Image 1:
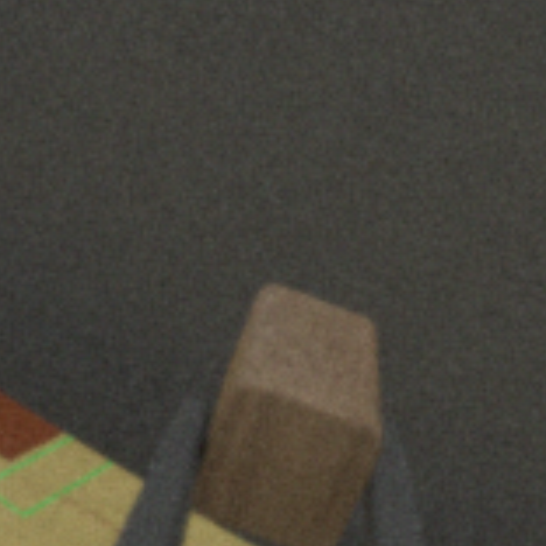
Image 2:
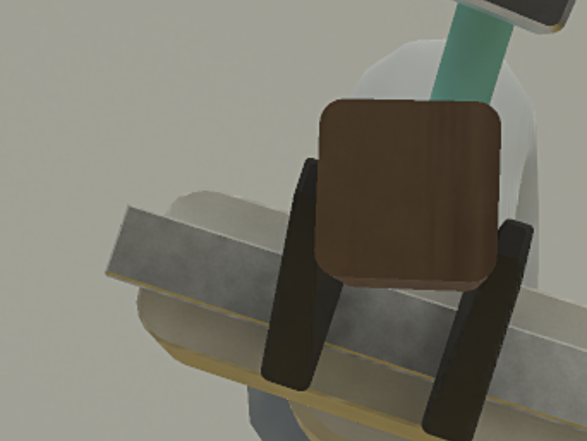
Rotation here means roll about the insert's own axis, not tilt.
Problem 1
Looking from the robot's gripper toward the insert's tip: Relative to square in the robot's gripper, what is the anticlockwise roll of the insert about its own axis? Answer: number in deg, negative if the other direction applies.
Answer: -16
